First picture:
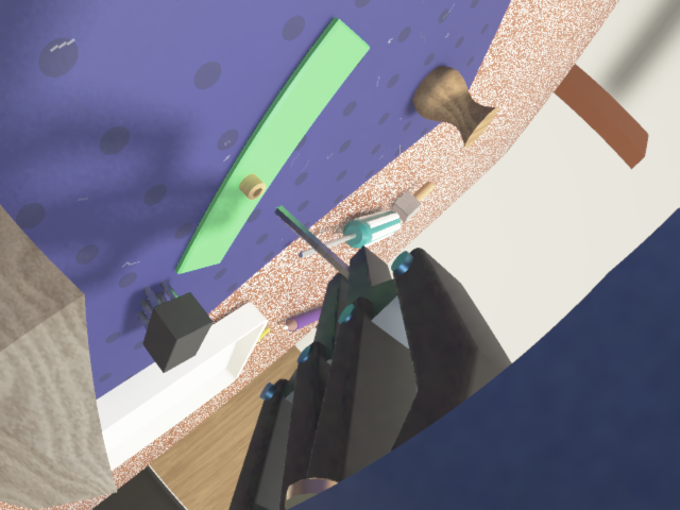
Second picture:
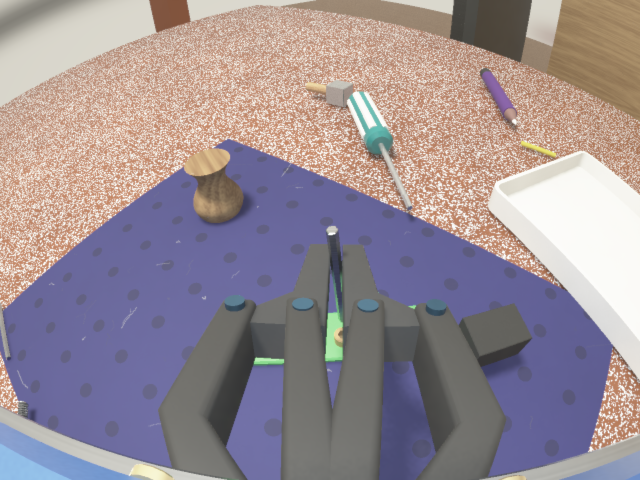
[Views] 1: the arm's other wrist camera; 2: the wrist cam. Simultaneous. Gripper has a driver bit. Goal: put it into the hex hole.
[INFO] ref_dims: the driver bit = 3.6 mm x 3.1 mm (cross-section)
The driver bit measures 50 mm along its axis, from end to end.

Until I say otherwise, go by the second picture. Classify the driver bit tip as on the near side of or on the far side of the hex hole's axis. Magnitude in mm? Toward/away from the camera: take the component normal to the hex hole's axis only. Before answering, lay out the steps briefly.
The second picture: tip at (342, 319), hex hole at (342, 334)
The first picture: tip at (278, 209), hex hole at (257, 192)
Let g be the gap along the axis, d the offset away from the second picture's camera, and s the offset to the right in the second picture
s ≈ -0.1 mm
In the second picture it looks 6.0 mm out along the axis: 0.46 g + 0.89 d = 6.0
In the first picture it looks 8.6 mm out along the axis: 0.89 g + 0.43 d + 0.16 s = 8.6
Solving: g = 8.6 mm, d = 2.3 mm
So: 2.3 mm to the far side

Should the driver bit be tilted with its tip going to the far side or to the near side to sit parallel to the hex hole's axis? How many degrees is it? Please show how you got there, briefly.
If it were straight, the driver bit would be seen about 30° from end-on
It's seen about 30° from end-on
Its tail end leans 30 - 30 = 0°
So: 0 degrees

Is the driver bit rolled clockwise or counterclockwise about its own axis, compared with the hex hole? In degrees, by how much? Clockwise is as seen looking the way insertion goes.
Hard to tell from this view: probably between 22 degrees clockwise and 9 degrees counterclockwise. I'd look again from closer, or from another side.

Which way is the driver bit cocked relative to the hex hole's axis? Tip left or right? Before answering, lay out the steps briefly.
Tip at (342, 319)
50 mm back along its center line: (332, 230)
If it were straight, that would be at (344, 228)
The difference has a component of 12.3 px left
At about 3.58 px/mm, that's 12.3 / 3.58 = 3.4 mm
Its tail end leans asin(3.4 / 50) = 4° that way, so its tip points right
So: Right
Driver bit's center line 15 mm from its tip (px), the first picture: (310, 239)
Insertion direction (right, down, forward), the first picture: [-0.69, -0.70, 0.20]
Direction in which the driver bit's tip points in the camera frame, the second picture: [0.11, 0.67, 0.73]
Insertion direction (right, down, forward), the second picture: [0.04, 0.68, 0.73]
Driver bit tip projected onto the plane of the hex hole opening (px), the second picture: (342, 329)
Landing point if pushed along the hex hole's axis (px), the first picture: (261, 192)
